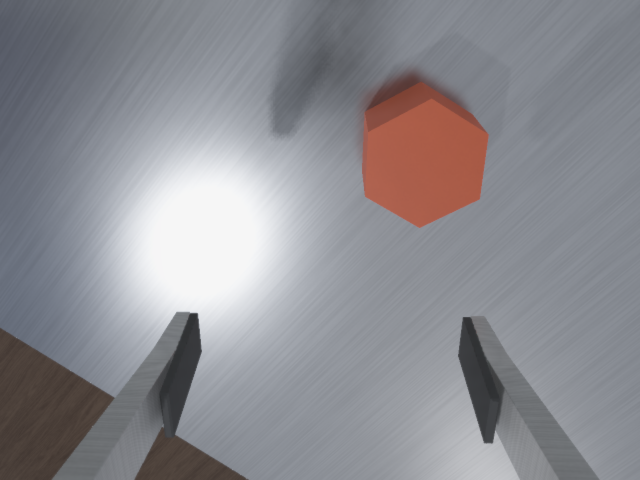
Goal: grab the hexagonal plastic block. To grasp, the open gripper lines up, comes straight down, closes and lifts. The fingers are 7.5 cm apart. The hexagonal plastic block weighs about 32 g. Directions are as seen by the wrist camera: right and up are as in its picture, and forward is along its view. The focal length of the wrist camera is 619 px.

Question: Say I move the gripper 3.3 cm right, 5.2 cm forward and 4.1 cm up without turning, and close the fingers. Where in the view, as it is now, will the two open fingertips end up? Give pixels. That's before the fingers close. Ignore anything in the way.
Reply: (315, 201) and (516, 204)

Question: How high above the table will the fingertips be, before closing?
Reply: 1.0 cm

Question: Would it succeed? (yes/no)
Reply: no

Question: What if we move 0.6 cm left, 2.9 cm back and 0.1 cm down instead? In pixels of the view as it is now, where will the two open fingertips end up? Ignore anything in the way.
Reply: (153, 352) and (462, 357)

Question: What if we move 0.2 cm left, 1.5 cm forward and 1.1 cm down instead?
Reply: (202, 360) and (441, 364)

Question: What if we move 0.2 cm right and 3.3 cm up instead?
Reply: (207, 218) and (466, 222)

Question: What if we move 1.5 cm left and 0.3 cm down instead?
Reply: (147, 342) and (406, 347)

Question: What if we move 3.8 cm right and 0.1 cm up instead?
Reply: (331, 327) and (592, 332)

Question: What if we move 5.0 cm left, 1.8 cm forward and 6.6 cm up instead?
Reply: (54, 116) and (289, 118)
